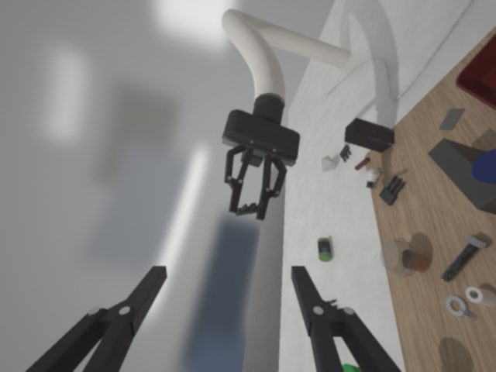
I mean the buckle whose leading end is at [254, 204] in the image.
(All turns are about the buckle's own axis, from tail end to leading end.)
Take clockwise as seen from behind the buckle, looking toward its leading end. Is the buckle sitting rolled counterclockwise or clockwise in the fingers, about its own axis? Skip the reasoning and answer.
Clockwise
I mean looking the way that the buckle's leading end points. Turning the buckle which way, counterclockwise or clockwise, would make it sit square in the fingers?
Counterclockwise
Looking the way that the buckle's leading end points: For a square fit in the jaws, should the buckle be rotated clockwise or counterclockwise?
Counterclockwise
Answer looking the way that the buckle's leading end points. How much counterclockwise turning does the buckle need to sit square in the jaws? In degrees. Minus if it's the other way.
23
